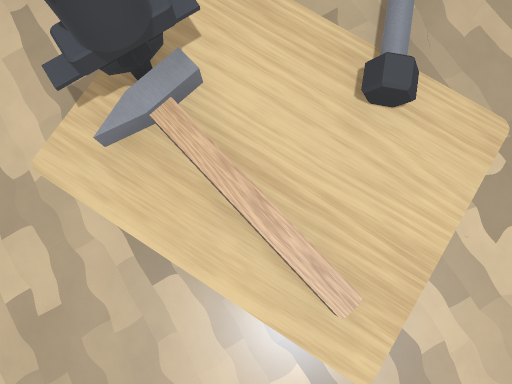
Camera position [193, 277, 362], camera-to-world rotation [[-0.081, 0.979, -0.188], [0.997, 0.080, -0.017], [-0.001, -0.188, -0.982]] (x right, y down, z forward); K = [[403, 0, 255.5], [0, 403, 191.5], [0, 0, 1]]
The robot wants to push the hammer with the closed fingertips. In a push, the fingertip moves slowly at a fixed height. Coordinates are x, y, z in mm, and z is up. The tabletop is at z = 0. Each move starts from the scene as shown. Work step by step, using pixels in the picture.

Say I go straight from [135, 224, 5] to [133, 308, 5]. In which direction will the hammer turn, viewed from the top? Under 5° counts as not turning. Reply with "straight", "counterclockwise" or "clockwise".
Center of mass: [167, 108]
Path: [204, 198] to [296, 203]
Looking along the push, its line passes 80 mm right of the center of mass.
Pushing on the right turns it counterclockwise.
Answer: counterclockwise

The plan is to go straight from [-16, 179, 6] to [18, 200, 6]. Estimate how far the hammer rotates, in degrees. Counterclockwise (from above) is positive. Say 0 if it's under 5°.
Center of mass: [167, 108]
Path: [173, 41] to [191, 75]
Looking along the push, its line passes 34 mm left of the center of mass.
Pushing on the left turns it clockwise.
Answer: -20
